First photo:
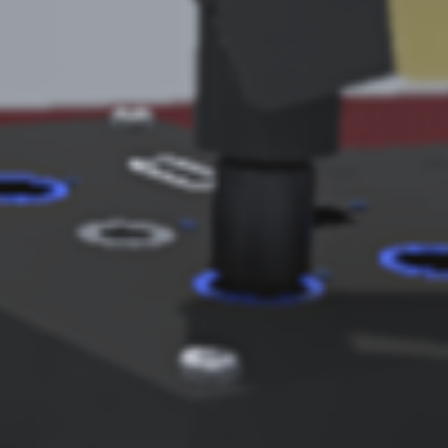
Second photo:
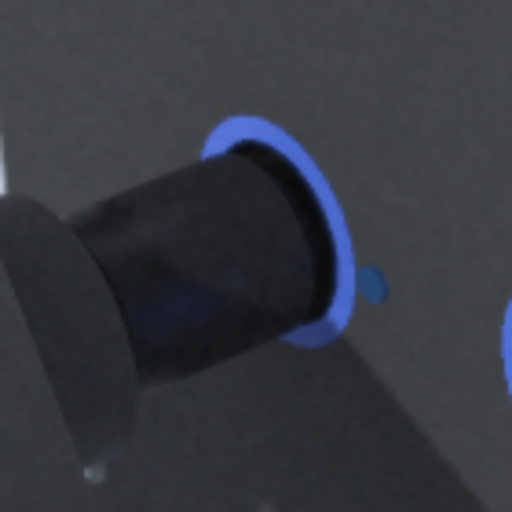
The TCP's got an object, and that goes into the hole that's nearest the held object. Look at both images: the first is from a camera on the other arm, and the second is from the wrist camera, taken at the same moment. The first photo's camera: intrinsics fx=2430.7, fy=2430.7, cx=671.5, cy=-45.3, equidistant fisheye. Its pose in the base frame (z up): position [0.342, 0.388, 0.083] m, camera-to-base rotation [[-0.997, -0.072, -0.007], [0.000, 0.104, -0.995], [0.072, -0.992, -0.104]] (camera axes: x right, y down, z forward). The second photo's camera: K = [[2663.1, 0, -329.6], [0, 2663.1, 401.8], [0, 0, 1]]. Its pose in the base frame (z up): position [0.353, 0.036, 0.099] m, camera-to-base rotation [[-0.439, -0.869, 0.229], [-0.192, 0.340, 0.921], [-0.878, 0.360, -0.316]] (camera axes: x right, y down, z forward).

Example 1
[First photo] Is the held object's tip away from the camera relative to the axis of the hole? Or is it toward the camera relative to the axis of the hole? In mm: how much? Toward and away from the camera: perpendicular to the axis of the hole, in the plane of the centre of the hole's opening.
0.0 mm
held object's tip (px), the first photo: (259, 284)
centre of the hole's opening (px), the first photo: (258, 286)
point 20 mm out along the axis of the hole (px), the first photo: (267, 87)
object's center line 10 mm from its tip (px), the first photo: (263, 186)
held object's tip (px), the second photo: (273, 234)
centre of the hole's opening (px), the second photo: (275, 232)
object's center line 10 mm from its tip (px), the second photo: (116, 300)
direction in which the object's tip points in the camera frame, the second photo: [0.88, -0.36, 0.32]
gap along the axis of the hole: 0.2 mm
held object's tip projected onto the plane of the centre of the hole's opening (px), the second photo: (276, 233)
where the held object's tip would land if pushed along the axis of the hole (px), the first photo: (259, 286)
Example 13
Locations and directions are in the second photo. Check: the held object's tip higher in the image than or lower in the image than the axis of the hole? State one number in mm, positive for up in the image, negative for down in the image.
-0.1
